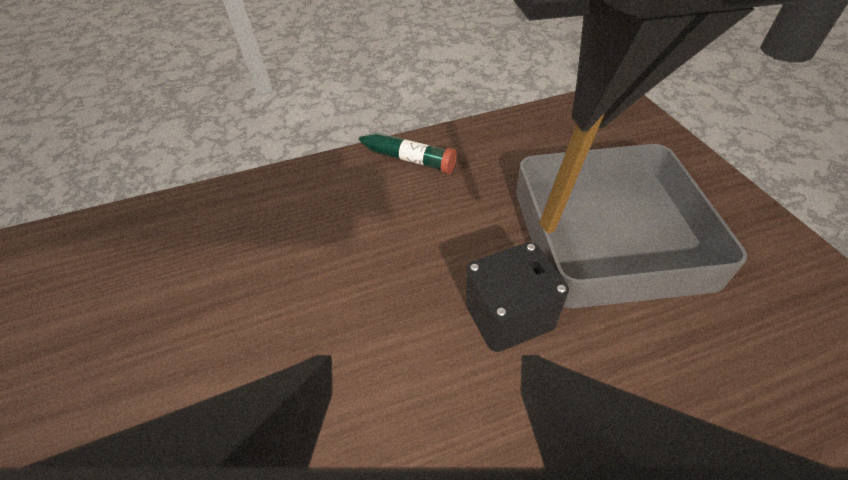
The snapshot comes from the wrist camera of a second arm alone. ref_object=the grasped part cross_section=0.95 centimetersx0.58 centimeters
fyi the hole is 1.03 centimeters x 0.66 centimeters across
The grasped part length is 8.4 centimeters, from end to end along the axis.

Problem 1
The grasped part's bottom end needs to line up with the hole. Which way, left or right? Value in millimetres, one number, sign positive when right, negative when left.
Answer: 0.1
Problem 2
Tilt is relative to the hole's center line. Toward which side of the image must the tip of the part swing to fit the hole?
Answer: Right
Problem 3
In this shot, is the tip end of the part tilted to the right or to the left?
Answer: It's tilted to the left.
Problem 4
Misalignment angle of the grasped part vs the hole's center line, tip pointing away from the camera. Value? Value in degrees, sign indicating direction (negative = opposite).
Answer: -5
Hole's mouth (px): (537, 267)
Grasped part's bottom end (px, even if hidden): (546, 227)
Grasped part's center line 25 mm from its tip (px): (559, 195)
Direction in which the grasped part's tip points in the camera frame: [-0.08, 0.68, 0.73]
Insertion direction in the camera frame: [0.04, 0.64, 0.76]
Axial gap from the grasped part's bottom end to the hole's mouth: 38.6 mm
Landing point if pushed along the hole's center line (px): (536, 267)
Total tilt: 8 deg
